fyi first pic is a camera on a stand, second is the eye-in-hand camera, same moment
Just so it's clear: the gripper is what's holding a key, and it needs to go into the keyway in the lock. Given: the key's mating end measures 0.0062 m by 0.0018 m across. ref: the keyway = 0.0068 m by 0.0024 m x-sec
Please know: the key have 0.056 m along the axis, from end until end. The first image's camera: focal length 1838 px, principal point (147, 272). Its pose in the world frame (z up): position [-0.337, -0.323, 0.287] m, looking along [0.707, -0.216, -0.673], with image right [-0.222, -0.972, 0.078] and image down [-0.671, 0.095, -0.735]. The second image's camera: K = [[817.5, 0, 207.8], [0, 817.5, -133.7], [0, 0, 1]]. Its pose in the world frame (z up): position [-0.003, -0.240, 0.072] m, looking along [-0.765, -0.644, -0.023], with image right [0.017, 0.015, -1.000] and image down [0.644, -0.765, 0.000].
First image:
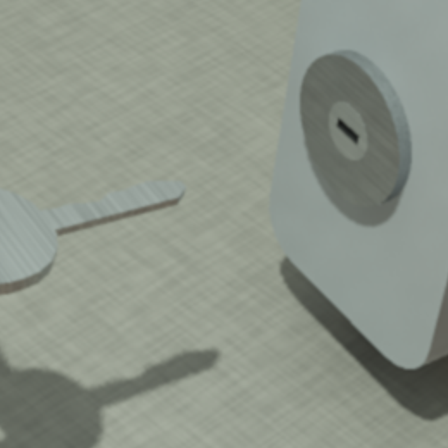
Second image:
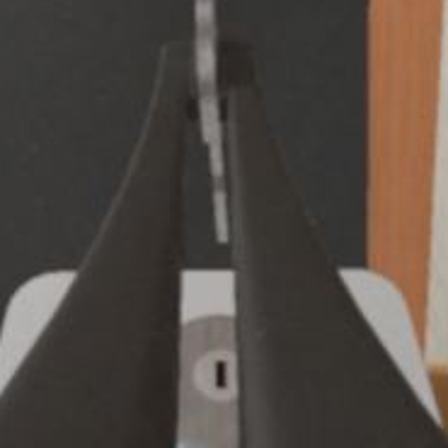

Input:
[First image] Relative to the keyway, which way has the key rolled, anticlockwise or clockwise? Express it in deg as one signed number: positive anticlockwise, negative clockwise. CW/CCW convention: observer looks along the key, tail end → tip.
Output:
-1

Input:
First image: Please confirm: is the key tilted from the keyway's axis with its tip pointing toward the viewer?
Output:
No

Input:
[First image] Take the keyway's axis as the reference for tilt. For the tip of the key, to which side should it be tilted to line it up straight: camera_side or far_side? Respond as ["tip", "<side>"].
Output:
["tip", "camera_side"]

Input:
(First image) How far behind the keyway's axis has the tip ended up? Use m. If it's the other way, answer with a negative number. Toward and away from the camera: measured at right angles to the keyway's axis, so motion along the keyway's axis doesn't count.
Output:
0.000

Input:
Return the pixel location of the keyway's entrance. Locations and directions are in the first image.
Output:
(347, 131)

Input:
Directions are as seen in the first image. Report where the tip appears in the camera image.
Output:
(182, 187)

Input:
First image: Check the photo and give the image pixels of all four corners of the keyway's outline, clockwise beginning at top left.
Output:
(338, 117), (359, 135), (357, 145), (336, 126)

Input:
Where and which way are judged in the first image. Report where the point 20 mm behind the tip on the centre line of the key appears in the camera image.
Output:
(91, 211)

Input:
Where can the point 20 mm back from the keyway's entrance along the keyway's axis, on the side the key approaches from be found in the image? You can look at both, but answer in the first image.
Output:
(266, 160)

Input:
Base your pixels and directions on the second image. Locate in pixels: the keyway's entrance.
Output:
(221, 374)

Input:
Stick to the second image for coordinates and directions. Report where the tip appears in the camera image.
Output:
(223, 238)

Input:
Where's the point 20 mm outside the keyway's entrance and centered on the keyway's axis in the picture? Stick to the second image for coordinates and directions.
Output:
(222, 306)

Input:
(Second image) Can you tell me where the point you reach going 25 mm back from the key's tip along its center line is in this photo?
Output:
(215, 142)

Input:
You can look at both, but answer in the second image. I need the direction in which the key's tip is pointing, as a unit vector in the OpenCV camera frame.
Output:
[0.07, 0.92, 0.38]

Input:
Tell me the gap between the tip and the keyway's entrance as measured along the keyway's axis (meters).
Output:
0.039

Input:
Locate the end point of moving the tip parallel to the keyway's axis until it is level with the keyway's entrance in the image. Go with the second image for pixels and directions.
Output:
(220, 377)

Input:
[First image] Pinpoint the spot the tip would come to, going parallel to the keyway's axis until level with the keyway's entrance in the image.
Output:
(345, 128)

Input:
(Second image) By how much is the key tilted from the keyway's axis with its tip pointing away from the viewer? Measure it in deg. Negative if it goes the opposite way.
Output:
3

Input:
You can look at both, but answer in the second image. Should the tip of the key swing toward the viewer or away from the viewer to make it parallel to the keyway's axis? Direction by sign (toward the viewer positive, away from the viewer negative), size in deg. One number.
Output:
3
